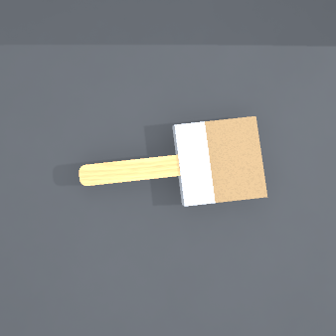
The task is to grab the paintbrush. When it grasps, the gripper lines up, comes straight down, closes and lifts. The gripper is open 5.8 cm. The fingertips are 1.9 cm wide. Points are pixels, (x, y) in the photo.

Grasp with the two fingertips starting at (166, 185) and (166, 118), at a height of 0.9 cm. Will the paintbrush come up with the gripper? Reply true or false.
true
